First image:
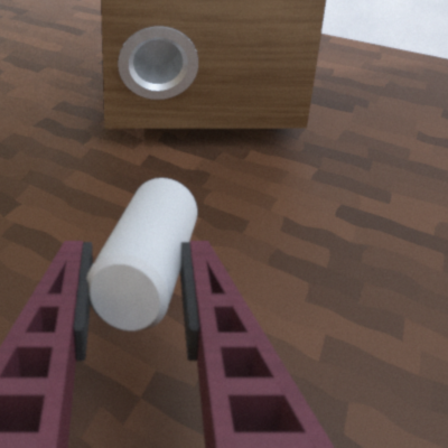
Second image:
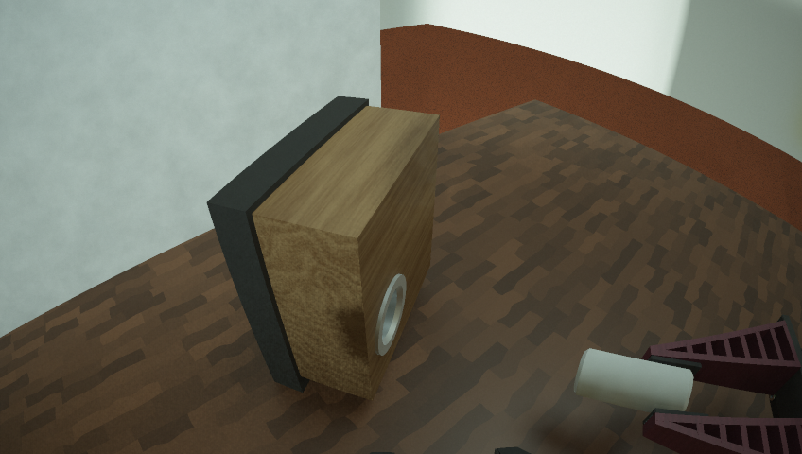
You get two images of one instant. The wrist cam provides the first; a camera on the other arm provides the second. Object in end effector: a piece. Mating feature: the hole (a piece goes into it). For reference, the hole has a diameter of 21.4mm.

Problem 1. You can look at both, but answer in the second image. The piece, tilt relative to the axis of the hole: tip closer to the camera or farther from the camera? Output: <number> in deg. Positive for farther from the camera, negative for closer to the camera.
20

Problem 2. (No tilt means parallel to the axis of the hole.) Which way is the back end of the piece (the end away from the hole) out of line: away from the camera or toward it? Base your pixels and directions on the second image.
Toward it
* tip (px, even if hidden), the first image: (165, 206)
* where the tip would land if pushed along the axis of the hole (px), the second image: (393, 327)
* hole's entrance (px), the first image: (158, 64)

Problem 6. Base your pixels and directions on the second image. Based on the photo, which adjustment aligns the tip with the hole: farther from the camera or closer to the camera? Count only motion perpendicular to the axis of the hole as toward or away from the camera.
closer
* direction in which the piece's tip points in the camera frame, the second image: [-0.81, -0.14, 0.57]
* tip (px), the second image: (579, 370)
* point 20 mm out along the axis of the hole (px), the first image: (160, 87)
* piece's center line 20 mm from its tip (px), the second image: (625, 381)
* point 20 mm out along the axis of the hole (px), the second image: (440, 327)
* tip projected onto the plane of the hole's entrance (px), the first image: (157, 80)

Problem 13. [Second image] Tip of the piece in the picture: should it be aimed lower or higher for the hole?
lower

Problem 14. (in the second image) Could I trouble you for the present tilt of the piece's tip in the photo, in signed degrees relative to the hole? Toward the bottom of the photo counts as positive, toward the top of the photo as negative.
-3°
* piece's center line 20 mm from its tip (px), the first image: (151, 239)
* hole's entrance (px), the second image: (393, 315)

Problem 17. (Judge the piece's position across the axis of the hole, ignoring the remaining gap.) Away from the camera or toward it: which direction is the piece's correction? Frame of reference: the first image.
Toward the camera.

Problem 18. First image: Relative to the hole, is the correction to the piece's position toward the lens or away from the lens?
Toward the lens
